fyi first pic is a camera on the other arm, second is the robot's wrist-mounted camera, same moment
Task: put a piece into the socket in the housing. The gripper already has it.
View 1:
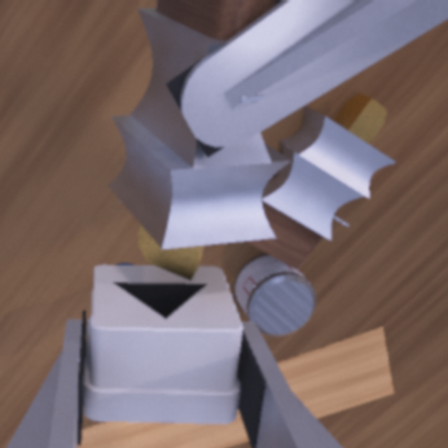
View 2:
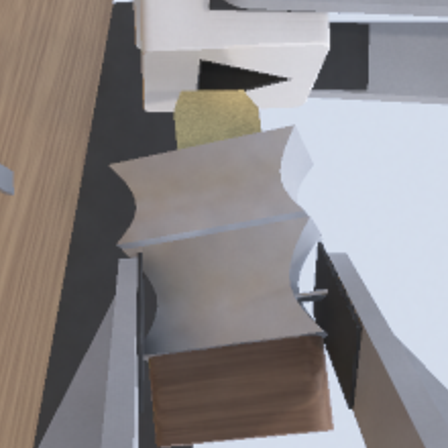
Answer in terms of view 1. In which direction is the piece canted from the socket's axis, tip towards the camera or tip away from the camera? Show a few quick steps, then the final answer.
If it were straight, the piece would be seen about 68° from end-on
It's seen about 64° from end-on
Its tail end leans 68 - 64 = 4° towards the camera, so its tip points away from the camera
Final answer: Away
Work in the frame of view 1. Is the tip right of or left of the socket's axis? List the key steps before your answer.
Tip at (178,266), socket at (161,294)
Gap along the axis ≈ 5.1 mm
Pushed straight in, it lands at (176,286)
Its miss has a component of 14.2 px right
Scale that way ≈ 4.14 px/mm
Offset = 14.2 / 4.14 = 3.4 mm
Final answer: Right
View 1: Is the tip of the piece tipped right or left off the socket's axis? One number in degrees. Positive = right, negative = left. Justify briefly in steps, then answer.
Tip at (178,266)
50 mm back along its center line: (206,41)
If it were straight, that would be at (198,38)
The difference has a component of 8.3 px right
At about 4.97 px/mm, that's 8.3 / 4.97 = 1.7 mm
Its tail end leans asin(1.7 / 50) = 2° that way, so its tip points left
Final answer: -2
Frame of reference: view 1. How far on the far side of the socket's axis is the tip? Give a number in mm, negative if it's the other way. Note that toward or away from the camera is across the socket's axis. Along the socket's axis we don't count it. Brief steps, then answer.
View 1: tip at (178,266), socket at (161,294)
View 2: tip at (207,98), socket at (229,81)
Let g be the gap along the axis, d the offset away from view 1's camera, and s the offset to the right in view 1
s ≈ 3.4 mm
In view 1 it looks 6.8 mm out along the axis: 0.91 g + 0.4 d = 6.8
In view 2 it looks -4.6 mm across the axis (right is positive): -0.98 d + 0.2 s = -4.6
Solving: g = 5.1 mm, d = 5.4 mm
Final answer: +5.4
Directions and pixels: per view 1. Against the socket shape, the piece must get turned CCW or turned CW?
CW
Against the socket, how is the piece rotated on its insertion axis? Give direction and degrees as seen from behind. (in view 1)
Anticlockwise 18°
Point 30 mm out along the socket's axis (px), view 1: (171,168)
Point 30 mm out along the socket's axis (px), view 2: (233,218)
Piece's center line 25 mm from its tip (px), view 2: (219,213)
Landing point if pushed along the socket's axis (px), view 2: (206,74)
